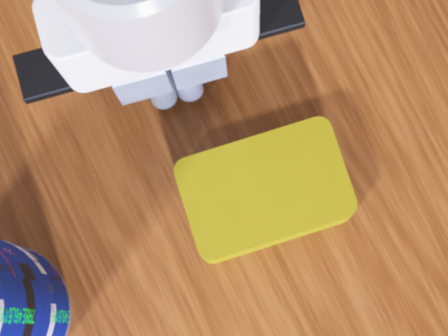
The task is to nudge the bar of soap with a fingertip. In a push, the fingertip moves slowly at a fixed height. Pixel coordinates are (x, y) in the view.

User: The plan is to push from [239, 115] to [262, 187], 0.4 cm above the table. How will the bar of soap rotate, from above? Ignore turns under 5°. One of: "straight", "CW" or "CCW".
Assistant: straight
